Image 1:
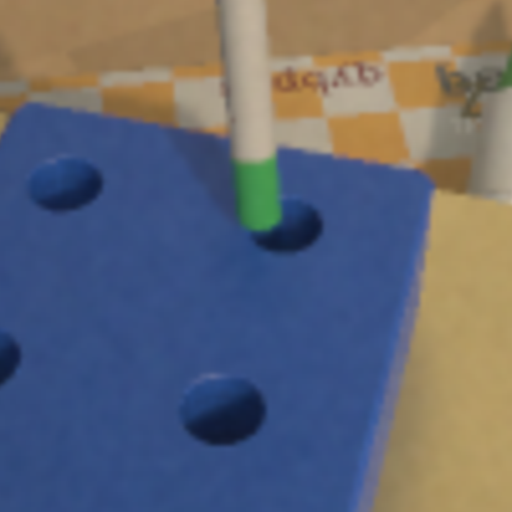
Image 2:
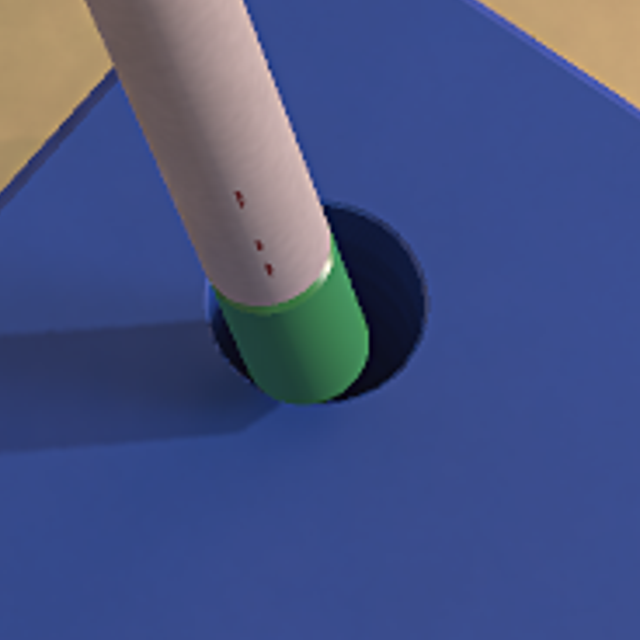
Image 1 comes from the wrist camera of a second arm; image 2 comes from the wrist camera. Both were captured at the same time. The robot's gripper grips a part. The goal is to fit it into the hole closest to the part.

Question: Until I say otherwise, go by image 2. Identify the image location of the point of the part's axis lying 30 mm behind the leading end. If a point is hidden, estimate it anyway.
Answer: (205, 98)
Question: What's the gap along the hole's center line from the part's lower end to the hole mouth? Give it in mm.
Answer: 1.8 mm
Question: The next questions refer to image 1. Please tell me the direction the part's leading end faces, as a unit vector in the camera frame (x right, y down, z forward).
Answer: [0.05, 0.81, 0.59]
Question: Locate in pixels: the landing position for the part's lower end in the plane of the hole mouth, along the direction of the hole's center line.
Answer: (259, 229)
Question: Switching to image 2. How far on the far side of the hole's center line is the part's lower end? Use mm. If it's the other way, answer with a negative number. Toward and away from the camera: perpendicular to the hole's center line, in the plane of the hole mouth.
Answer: -4.2
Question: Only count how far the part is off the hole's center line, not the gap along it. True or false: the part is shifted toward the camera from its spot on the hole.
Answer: True
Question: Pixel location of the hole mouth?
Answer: (316, 301)
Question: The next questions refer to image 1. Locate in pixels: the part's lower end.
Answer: (259, 222)
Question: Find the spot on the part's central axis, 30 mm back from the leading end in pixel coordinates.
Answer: (245, 54)
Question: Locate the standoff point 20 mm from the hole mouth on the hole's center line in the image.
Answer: (284, 134)
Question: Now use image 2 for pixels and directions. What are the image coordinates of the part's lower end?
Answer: (310, 354)
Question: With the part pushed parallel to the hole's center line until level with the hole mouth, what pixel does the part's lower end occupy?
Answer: (308, 367)
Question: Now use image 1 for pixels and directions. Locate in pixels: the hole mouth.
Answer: (284, 224)
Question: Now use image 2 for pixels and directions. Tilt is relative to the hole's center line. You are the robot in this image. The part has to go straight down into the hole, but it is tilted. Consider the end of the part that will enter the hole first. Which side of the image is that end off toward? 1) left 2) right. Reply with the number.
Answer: 2
